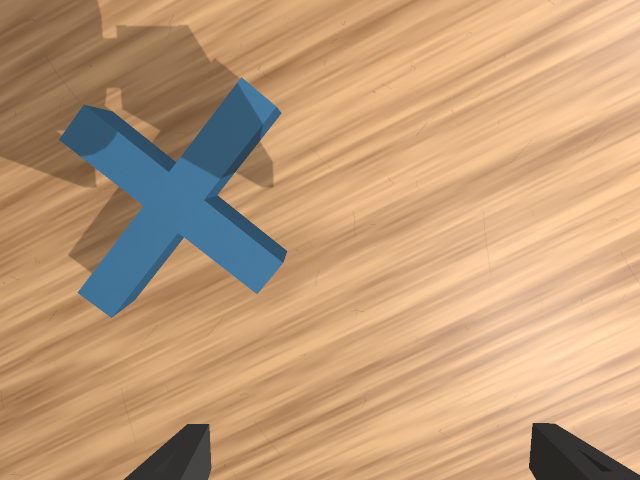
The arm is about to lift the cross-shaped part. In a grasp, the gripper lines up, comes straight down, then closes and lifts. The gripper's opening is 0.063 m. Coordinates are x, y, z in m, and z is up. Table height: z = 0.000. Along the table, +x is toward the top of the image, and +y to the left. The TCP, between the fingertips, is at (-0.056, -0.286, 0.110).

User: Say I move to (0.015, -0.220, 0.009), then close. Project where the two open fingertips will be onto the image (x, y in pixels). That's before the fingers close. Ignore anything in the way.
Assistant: (94, 117) and (257, 117)

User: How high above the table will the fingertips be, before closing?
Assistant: 0.009 m

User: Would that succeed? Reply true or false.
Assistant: false
